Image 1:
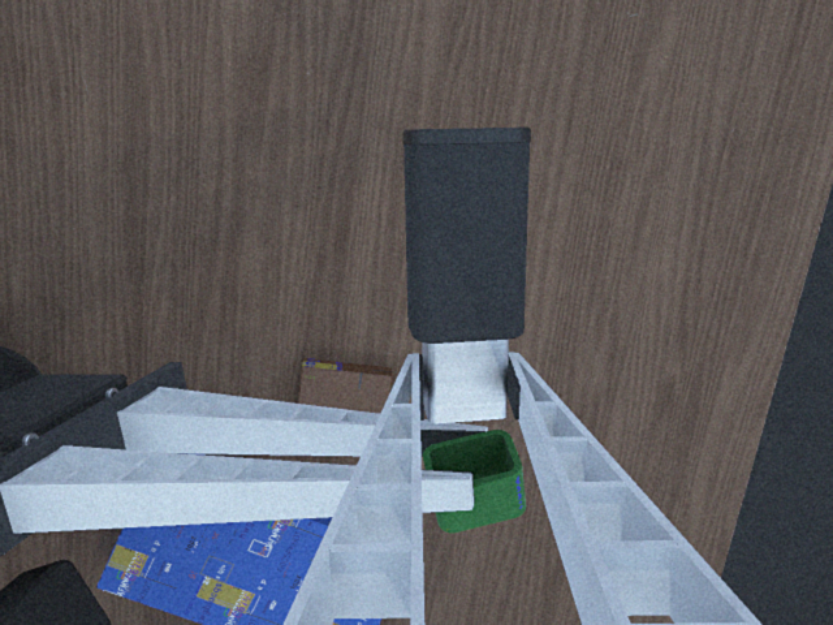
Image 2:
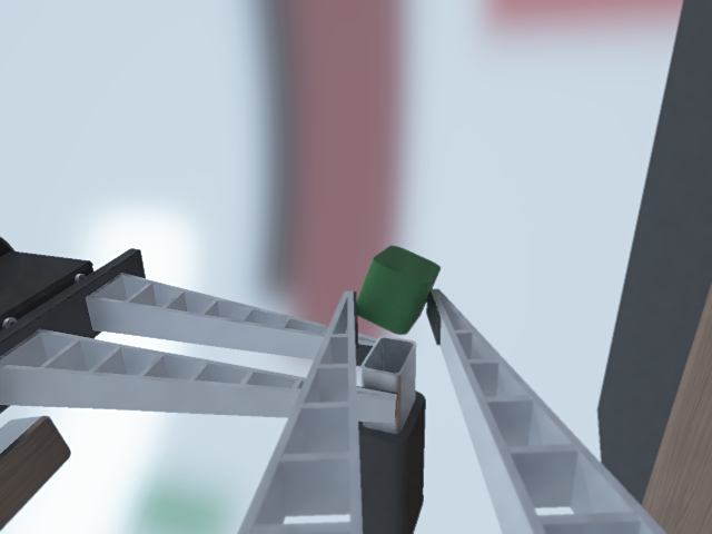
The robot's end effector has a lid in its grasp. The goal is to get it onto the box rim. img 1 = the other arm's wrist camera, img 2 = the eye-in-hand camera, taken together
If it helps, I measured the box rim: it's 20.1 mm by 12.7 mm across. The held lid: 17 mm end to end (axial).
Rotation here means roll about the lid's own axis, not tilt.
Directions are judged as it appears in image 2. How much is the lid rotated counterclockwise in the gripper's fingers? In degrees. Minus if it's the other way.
-22
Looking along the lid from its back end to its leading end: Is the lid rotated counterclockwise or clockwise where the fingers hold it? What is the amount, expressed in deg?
22° clockwise
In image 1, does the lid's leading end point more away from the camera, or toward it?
toward
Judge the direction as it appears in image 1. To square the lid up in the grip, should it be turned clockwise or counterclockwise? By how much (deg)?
22° clockwise
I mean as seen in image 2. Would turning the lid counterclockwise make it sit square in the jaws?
yes
